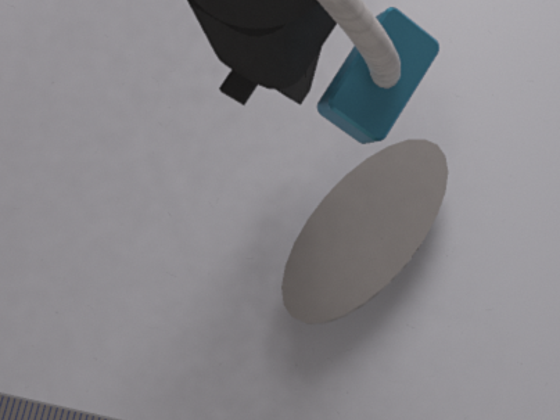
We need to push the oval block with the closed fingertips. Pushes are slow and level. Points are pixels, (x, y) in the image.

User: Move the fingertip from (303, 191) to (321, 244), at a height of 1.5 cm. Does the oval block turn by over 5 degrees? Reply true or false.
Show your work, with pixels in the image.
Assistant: In the image, it goes mostly down.
The center of mass is at (366, 232).
The push's line passes left of the center of mass.
Pushing down, left of the center of mass, turns it counterclockwise.
Answer: true
